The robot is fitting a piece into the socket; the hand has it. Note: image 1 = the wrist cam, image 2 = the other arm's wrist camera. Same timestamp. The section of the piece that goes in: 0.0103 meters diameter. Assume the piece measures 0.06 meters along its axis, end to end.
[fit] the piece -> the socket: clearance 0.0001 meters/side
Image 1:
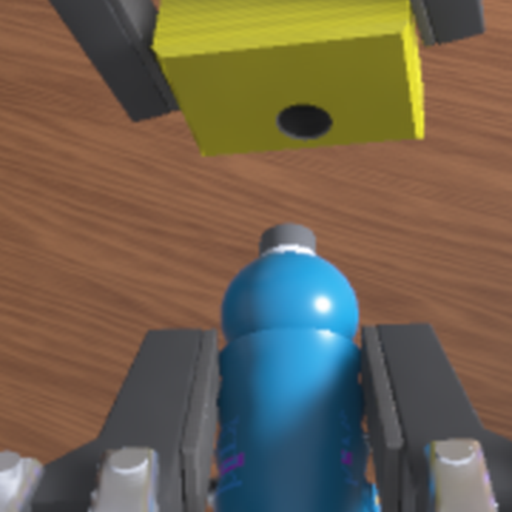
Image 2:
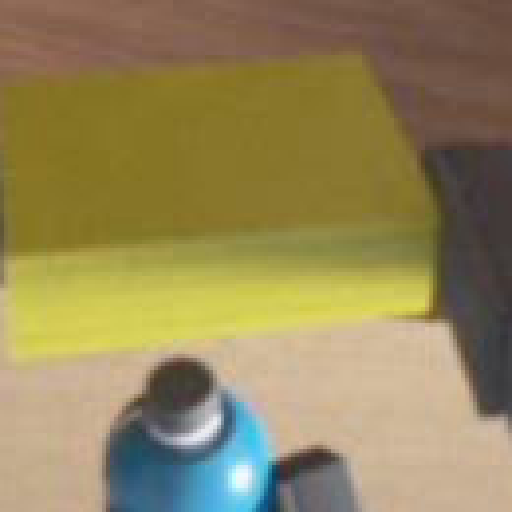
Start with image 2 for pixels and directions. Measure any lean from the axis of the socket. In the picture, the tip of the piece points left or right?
left
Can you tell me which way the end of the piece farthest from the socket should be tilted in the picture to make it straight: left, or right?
Left
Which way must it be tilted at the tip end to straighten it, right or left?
right
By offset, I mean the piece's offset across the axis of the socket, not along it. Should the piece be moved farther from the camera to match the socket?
Yes
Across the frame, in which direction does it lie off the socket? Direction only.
left
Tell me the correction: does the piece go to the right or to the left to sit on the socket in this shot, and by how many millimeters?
To the right, 1.2 millimeters
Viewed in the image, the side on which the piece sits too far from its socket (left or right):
Left
